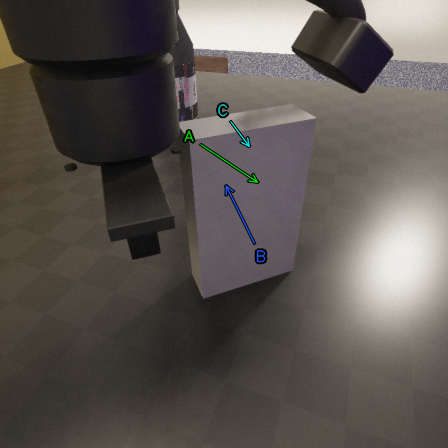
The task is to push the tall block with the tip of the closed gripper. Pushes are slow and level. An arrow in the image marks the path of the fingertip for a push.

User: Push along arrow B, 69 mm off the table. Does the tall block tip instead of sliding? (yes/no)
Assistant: yes
